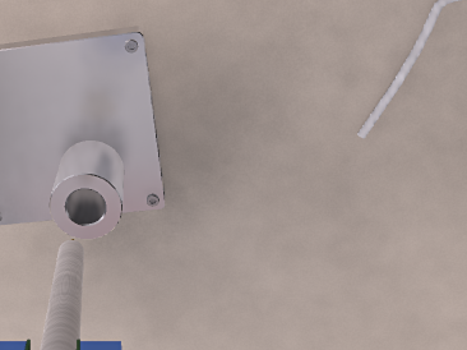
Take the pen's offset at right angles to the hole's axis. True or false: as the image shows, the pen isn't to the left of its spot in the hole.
False

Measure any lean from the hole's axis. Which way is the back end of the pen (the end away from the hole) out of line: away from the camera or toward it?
Toward it
